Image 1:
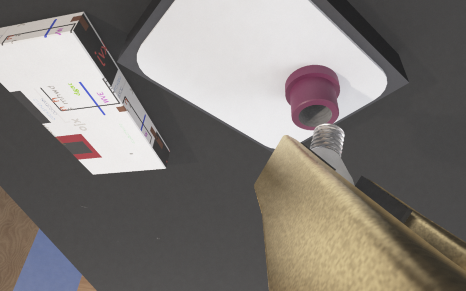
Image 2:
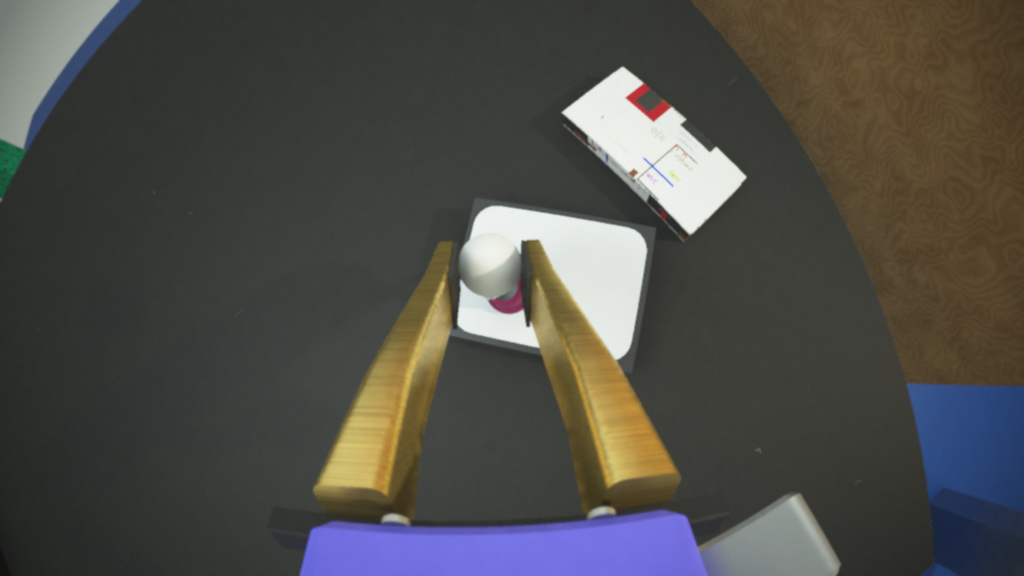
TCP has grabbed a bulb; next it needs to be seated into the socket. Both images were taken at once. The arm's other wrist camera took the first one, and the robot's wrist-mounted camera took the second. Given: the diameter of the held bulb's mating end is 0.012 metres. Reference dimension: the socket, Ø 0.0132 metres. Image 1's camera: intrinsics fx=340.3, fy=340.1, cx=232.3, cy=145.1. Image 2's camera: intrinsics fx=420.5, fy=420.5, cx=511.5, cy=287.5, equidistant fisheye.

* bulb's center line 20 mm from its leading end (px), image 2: (490, 271)
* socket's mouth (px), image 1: (315, 116)
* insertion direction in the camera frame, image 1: [0.06, -0.80, 0.60]
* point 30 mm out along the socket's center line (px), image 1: (322, 180)
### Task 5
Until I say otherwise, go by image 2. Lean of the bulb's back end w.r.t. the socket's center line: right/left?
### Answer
right
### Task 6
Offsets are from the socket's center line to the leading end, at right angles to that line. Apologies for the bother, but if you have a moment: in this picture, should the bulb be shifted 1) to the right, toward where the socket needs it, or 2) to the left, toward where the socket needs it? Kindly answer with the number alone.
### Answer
1
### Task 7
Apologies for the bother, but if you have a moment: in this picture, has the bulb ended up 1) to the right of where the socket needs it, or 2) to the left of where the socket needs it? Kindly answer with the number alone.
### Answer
2
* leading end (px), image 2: (490, 287)
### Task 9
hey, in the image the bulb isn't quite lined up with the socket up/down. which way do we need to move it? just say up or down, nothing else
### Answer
up
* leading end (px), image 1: (329, 132)
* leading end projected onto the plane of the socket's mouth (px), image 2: (493, 290)
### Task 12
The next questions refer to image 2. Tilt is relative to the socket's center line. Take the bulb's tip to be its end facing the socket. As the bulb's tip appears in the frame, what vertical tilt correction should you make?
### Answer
Tip tilted up
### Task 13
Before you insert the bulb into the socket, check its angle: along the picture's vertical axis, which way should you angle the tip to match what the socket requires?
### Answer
Up
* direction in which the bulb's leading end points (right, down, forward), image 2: [-0.04, 0.33, 0.94]
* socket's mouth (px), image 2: (503, 286)
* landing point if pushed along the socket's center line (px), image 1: (327, 118)
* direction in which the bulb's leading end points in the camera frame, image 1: [0.30, -0.80, 0.52]
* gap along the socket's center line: 7.5 mm
